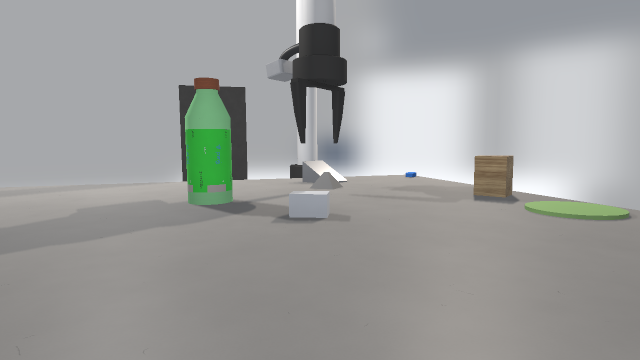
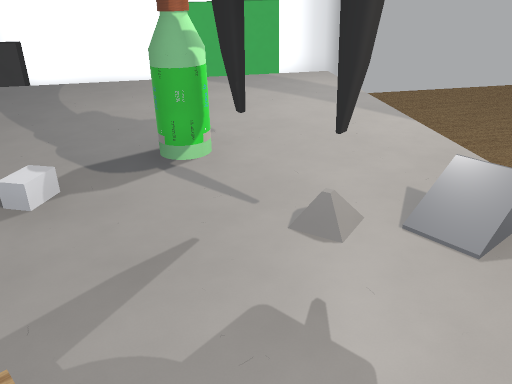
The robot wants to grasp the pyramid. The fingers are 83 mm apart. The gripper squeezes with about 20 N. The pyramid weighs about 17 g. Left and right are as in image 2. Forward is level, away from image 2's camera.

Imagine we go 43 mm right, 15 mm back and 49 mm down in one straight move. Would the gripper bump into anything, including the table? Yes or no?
No
